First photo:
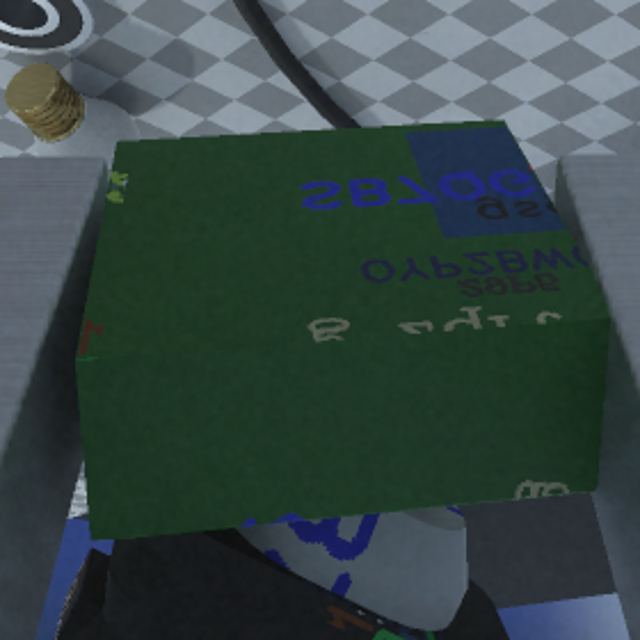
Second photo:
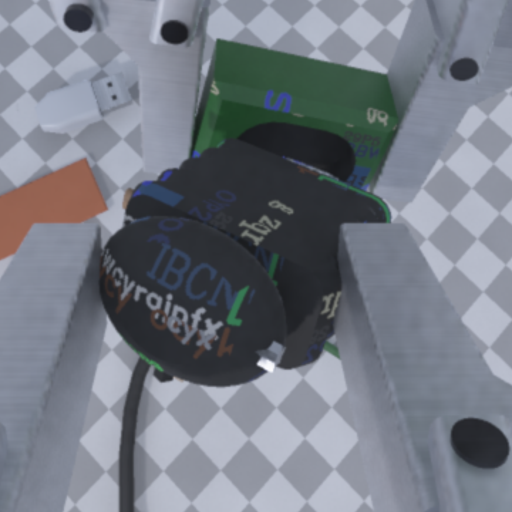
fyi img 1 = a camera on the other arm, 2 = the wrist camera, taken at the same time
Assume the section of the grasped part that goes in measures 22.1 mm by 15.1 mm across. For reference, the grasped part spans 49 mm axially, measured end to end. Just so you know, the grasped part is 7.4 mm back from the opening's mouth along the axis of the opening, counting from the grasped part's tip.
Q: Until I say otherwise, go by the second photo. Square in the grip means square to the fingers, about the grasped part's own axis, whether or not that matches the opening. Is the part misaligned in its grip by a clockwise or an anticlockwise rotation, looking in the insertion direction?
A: Clockwise

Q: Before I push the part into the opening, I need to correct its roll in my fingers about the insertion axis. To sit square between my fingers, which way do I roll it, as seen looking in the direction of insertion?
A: Counterclockwise

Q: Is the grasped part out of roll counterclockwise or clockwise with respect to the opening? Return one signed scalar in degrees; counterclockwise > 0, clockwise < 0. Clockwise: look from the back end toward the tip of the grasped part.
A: 5

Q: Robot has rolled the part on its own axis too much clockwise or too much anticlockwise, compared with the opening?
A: anticlockwise

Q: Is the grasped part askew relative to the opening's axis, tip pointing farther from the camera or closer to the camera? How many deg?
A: farther, 28°

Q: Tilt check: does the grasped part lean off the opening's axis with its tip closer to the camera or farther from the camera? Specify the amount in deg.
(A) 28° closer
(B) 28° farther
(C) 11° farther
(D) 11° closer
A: B

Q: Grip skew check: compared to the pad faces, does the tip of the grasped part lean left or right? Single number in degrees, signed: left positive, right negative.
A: -27

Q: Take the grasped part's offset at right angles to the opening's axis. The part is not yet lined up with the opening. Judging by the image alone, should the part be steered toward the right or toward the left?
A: Toward the left

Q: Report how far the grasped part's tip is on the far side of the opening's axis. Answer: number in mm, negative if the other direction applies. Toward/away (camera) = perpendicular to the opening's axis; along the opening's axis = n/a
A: 3

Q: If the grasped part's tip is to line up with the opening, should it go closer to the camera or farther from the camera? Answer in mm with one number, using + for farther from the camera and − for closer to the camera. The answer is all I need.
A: -3
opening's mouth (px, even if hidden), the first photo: [344, 412]
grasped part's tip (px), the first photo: [372, 471]
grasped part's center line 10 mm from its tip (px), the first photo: [316, 583]
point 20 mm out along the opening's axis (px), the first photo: [345, 611]
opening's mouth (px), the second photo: [293, 160]
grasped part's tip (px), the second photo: [305, 197]
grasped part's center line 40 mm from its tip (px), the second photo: [199, 290]
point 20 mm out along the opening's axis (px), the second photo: [299, 241]
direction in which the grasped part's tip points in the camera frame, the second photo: [0.43, -0.18, 0.88]
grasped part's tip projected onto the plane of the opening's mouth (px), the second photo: [303, 169]
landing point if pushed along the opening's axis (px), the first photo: [373, 395]

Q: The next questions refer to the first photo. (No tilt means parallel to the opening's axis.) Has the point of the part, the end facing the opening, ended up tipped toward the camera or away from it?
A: Away from it
